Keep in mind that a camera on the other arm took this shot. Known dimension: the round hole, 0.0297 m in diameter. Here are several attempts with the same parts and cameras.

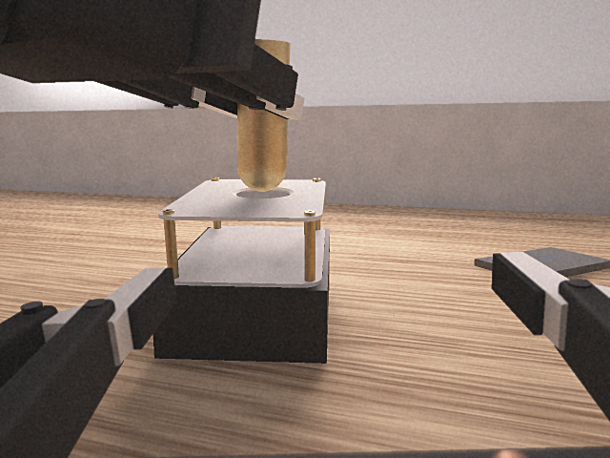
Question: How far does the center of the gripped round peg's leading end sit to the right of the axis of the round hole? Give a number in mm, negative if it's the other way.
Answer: -1
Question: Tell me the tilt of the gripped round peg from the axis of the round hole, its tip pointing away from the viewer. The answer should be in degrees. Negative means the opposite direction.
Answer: 0
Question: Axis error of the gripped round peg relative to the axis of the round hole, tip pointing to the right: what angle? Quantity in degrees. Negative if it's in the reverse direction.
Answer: -2
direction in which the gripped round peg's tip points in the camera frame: [-0.04, 0.96, 0.27]

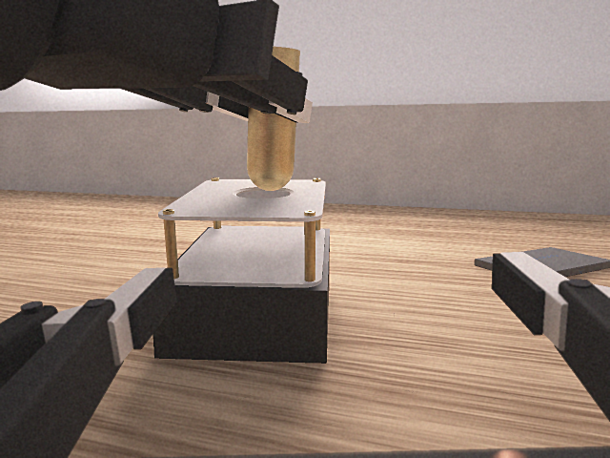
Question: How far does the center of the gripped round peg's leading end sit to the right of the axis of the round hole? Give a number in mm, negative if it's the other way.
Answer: 3
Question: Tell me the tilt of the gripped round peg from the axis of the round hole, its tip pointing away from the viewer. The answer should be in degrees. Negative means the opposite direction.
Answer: -1
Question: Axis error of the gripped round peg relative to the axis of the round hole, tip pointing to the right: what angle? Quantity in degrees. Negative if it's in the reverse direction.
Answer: -4
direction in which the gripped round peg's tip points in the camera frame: [-0.06, 0.97, 0.24]

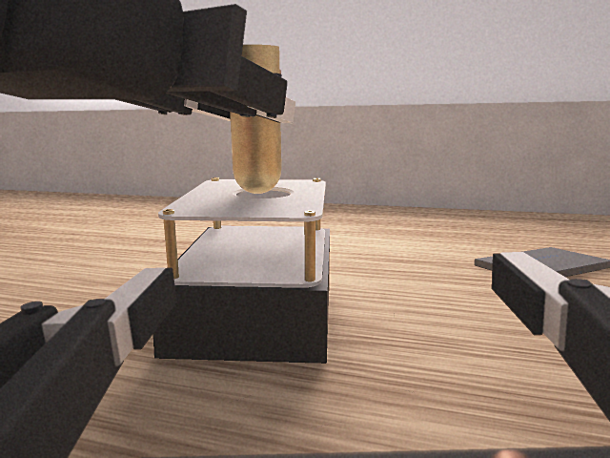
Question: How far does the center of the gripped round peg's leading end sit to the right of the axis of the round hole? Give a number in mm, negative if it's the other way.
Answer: -3
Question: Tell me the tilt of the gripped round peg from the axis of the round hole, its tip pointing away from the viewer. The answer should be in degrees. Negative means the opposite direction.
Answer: 0
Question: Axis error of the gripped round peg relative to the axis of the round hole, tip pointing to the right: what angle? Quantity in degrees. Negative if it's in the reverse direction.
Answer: 0
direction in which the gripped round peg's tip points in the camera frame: [0.00, 0.96, 0.27]

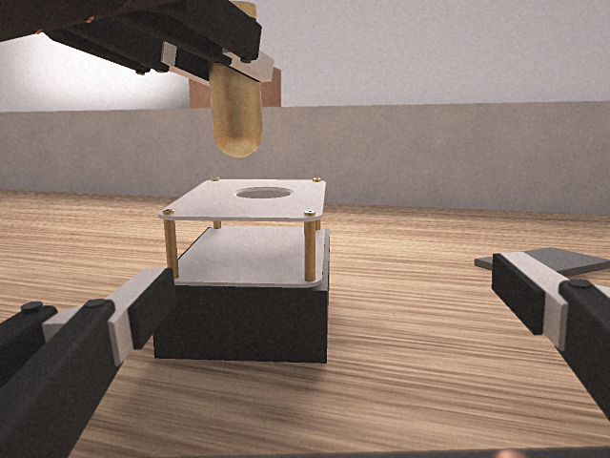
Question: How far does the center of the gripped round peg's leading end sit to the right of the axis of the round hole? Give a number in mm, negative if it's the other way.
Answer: -12
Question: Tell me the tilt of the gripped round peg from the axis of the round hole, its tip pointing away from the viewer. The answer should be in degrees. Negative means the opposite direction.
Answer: -2
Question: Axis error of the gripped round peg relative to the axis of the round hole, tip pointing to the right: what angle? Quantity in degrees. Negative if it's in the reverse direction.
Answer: 2
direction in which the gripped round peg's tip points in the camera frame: [0.03, 0.97, 0.23]

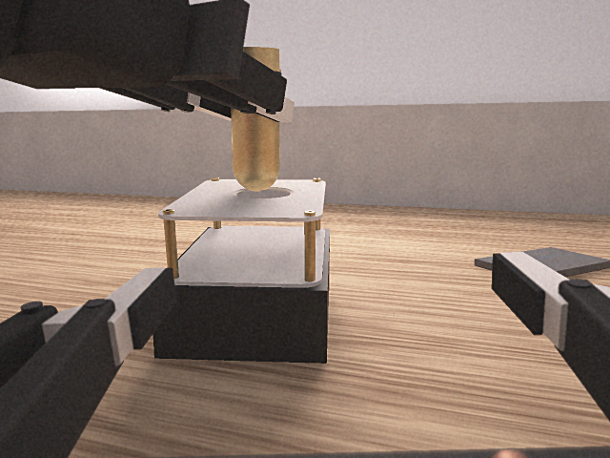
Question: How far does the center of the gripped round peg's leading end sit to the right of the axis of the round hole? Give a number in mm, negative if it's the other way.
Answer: -4
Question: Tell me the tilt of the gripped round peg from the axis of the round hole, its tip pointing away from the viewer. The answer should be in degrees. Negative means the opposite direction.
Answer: 1
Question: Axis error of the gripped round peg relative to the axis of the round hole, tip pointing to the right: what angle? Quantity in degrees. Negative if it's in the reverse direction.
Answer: -1
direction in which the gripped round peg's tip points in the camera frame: [-0.01, 0.96, 0.27]

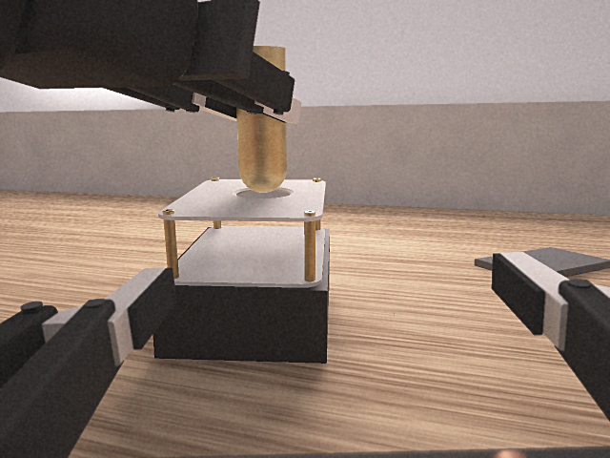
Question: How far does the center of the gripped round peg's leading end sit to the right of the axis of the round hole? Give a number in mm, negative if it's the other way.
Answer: 0
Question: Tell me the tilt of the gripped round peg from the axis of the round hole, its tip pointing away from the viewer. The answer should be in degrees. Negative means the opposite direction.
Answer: 0
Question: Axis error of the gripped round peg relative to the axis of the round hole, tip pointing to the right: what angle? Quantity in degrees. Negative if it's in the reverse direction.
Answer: 0
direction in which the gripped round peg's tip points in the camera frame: [0.00, 0.96, 0.26]

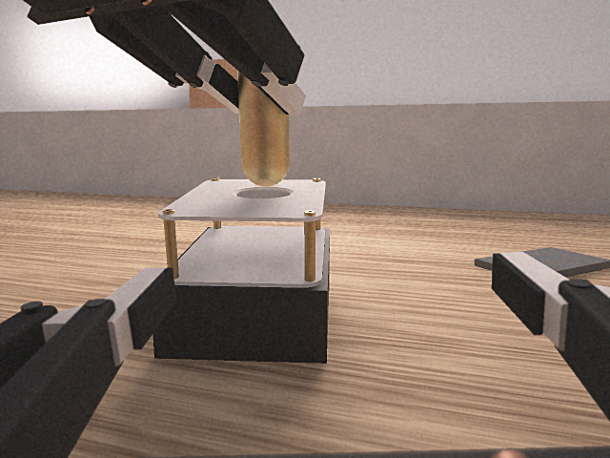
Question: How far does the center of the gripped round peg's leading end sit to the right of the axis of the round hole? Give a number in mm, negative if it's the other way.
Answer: 2
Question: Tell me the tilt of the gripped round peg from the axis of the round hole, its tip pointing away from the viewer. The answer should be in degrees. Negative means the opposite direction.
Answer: 1
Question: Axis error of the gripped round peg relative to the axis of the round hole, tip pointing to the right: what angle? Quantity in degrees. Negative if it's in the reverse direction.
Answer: 0
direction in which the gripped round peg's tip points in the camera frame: [0.01, 0.96, 0.28]

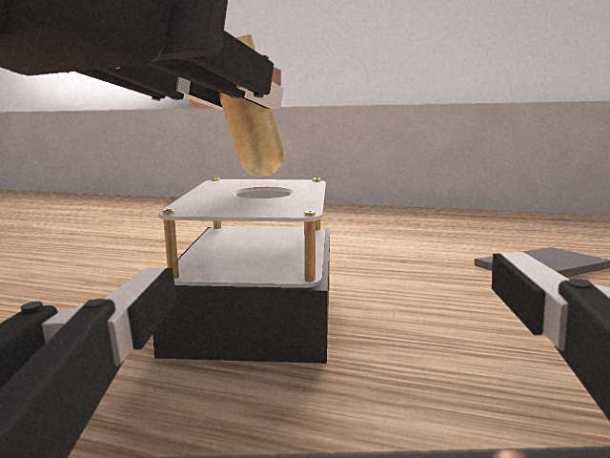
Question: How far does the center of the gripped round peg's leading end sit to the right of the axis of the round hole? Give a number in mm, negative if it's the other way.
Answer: 2
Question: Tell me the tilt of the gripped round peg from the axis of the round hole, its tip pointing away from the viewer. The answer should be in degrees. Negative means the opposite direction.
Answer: 4
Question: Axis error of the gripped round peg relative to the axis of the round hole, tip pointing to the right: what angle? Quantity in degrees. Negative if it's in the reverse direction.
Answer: 15
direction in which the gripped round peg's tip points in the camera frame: [0.25, 0.90, 0.35]
